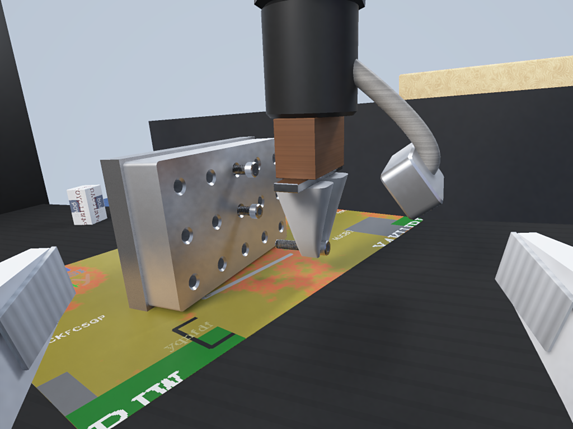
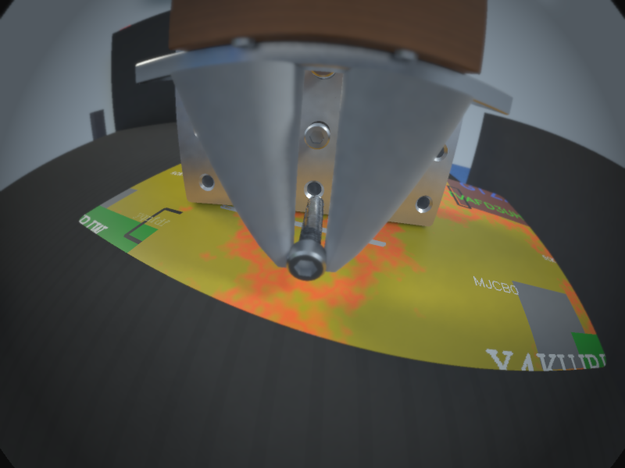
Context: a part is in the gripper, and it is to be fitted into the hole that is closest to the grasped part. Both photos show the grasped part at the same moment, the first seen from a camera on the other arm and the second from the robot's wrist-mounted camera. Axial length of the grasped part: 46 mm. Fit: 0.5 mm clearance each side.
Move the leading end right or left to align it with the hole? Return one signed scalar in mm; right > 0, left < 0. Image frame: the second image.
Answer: -2.1

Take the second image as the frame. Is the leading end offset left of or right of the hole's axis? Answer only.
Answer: right

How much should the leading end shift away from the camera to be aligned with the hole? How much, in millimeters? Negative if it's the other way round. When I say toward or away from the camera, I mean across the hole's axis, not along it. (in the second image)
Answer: +6.6

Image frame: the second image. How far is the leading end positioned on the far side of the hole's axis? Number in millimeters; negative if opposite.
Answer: -6.6

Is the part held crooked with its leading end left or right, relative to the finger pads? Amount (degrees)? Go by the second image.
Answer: right, 1°
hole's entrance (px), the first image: (245, 249)
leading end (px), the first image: (277, 243)
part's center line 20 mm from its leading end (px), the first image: (298, 245)
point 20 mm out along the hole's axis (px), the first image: (265, 251)
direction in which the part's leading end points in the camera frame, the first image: [-0.90, -0.04, 0.43]
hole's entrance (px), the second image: (313, 190)
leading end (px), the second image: (315, 202)
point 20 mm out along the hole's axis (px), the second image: (311, 204)
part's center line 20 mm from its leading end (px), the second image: (312, 225)
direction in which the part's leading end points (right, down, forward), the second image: [0.08, -0.55, 0.83]
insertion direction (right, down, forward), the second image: [0.08, -0.55, 0.83]
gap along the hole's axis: 30.6 mm
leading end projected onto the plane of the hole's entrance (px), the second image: (319, 180)
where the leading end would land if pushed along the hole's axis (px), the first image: (246, 241)
